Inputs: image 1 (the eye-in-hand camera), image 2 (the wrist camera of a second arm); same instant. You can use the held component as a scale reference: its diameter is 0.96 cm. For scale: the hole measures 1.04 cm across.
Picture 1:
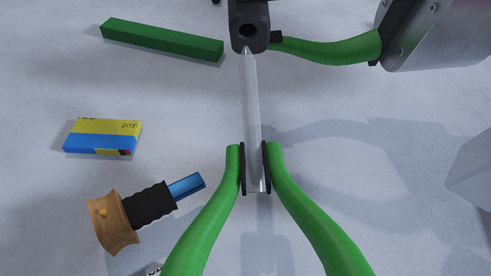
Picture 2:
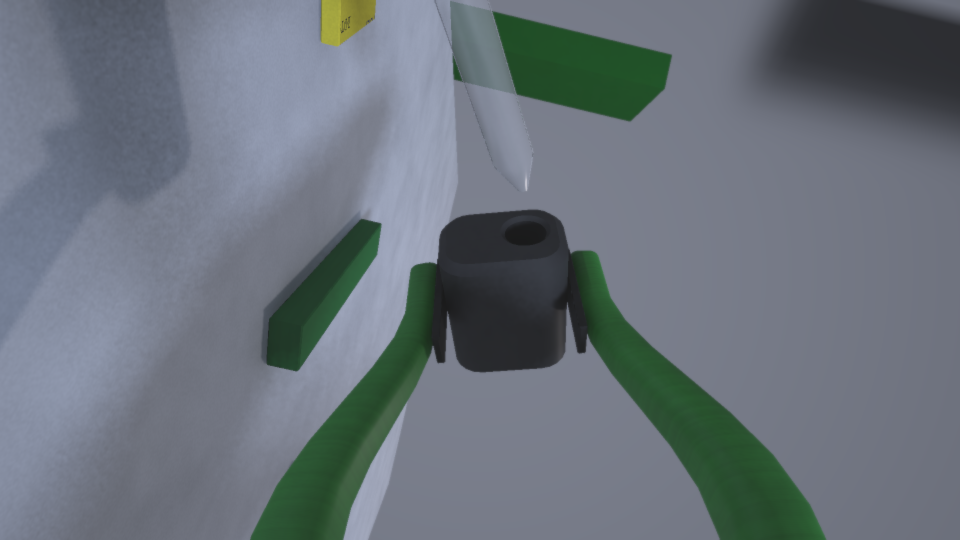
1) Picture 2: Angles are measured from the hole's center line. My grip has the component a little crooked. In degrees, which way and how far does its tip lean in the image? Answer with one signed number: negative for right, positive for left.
-13°
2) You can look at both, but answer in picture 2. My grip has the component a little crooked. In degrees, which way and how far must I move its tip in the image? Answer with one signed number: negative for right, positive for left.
13°
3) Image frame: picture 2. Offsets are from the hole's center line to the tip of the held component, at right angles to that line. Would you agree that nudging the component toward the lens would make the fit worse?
No
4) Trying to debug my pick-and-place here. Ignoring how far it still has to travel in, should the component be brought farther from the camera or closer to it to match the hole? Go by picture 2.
Closer
